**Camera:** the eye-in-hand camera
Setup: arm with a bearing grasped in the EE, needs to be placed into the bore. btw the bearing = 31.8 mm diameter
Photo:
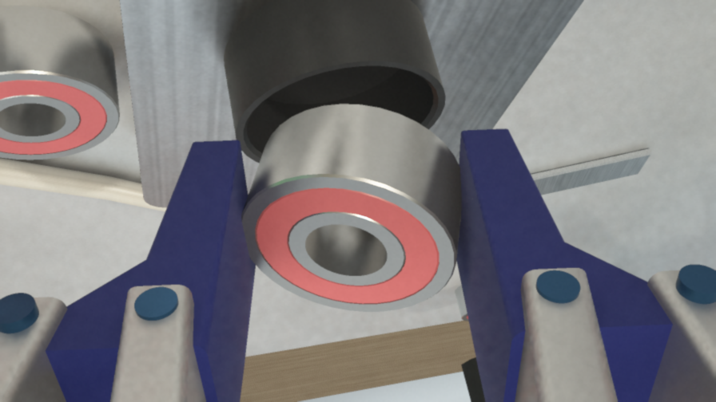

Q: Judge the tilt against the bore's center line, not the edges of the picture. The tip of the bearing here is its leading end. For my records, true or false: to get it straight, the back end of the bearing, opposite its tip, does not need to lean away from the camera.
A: False
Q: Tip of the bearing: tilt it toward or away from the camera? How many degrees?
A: Toward, 21°
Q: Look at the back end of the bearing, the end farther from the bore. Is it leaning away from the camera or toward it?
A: Toward it
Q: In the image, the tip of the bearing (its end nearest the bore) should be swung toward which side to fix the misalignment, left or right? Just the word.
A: left
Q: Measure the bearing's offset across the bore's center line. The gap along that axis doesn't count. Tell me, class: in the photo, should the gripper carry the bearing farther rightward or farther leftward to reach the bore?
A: It should carry it farther leftward.
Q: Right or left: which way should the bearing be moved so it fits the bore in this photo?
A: left
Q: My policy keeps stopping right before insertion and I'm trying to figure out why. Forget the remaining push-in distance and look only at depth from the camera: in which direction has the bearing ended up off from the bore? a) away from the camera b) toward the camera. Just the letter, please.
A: b
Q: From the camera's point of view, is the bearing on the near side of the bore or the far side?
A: The near side.
